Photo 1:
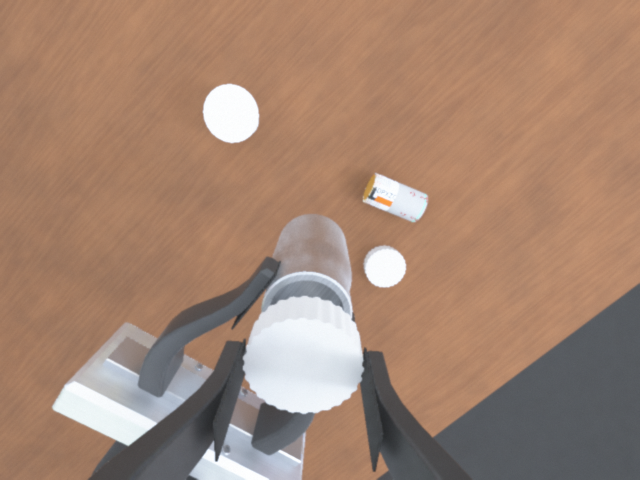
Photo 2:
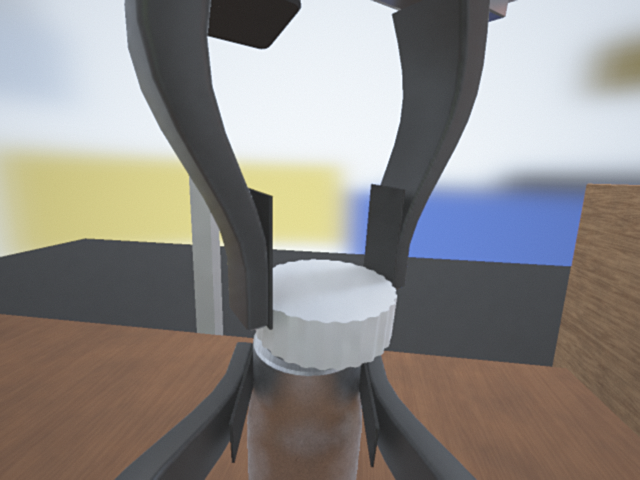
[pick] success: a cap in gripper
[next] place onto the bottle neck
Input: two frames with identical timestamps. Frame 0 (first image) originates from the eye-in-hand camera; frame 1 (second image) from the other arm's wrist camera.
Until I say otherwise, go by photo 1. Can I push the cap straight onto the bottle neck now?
Not yet. Shift the cap 8.4 mm closer to the camera. Then guide it straight on.
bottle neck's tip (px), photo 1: (306, 313)
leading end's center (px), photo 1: (305, 342)
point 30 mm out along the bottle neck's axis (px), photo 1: (302, 360)
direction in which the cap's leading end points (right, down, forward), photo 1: [0.01, -0.36, 0.93]
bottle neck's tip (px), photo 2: (308, 336)
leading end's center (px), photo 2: (323, 324)
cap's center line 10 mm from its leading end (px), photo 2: (324, 298)
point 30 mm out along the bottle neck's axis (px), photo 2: (312, 262)
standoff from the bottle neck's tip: 9.6 mm
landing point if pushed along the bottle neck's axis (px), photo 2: (321, 347)
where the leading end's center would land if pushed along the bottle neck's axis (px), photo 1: (306, 329)
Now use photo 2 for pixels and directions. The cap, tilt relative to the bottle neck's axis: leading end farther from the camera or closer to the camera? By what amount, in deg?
1° farther
